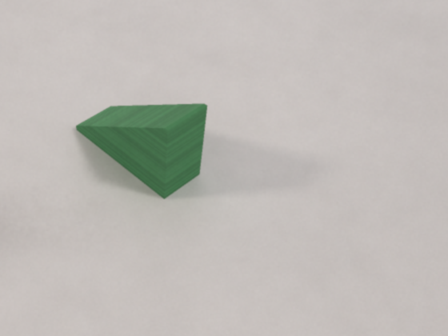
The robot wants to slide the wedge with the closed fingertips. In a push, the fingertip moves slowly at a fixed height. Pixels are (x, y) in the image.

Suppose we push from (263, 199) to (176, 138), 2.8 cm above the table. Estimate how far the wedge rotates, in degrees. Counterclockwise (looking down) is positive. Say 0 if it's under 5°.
0
